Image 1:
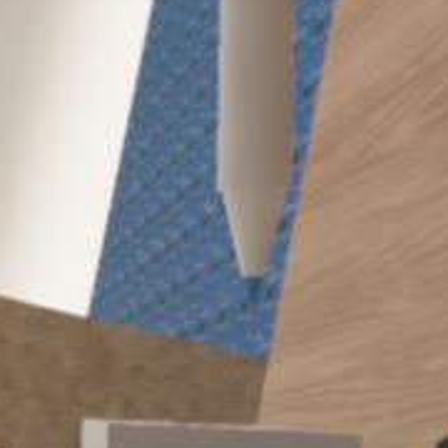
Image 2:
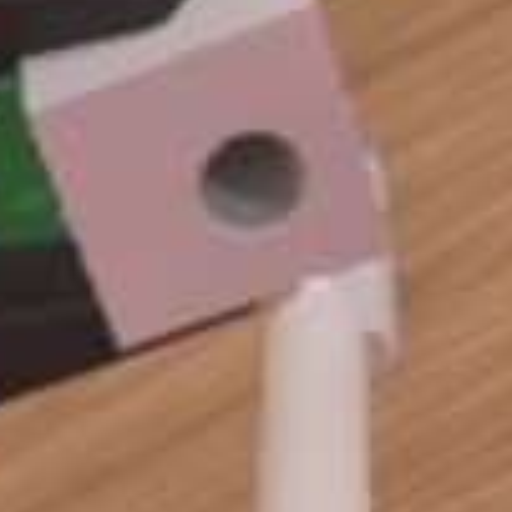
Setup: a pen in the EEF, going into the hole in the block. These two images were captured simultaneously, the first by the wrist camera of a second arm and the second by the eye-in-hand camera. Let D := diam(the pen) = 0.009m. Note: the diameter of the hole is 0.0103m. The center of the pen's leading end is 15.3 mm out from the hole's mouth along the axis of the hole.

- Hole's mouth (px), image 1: (217, 425)
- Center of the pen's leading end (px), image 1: (252, 304)
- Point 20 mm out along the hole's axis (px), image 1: (224, 263)
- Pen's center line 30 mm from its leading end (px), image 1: (256, 61)
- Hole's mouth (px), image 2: (252, 184)
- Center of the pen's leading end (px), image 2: (316, 273)
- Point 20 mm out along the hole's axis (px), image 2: (272, 266)
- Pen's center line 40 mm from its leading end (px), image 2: (313, 467)
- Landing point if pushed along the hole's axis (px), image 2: (299, 210)
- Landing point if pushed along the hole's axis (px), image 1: (247, 426)

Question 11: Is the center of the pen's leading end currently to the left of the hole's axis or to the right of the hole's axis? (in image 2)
Right

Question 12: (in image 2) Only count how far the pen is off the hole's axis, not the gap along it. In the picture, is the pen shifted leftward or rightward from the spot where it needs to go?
It's shifted rightward.

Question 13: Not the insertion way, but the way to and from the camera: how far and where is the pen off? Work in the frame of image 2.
4.1 mm too far from the camera

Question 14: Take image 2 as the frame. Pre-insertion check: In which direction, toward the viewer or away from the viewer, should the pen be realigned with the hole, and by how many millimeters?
Toward the viewer, 4.1 mm

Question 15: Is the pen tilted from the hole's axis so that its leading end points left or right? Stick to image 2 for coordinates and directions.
Right

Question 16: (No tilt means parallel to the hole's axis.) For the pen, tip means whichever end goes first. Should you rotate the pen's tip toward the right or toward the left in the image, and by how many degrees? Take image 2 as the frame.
Toward the left, 6°
